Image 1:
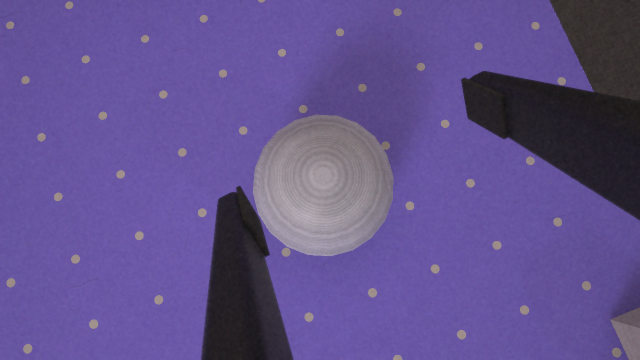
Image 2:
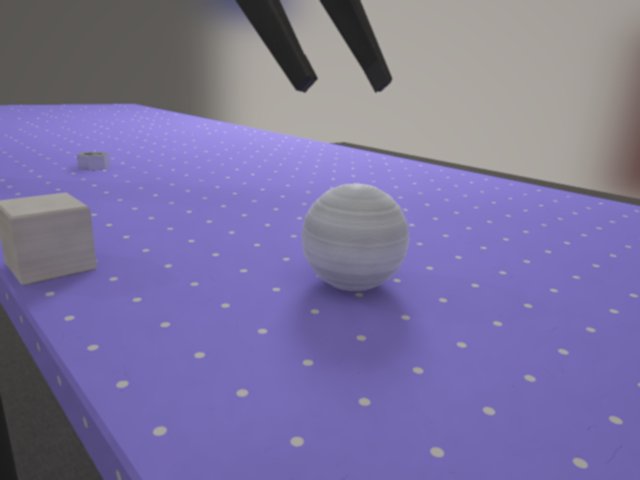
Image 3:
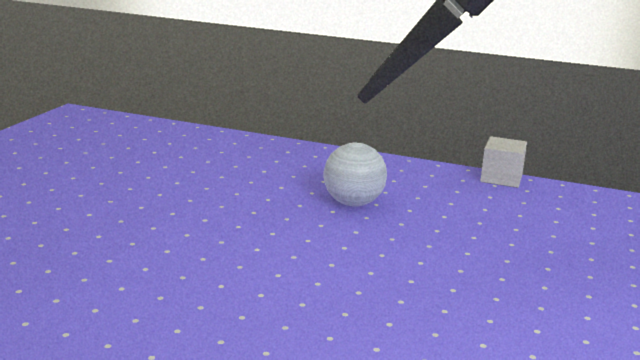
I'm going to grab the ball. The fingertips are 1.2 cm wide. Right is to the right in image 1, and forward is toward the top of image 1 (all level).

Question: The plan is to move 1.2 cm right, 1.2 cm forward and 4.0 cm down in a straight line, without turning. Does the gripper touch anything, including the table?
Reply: No
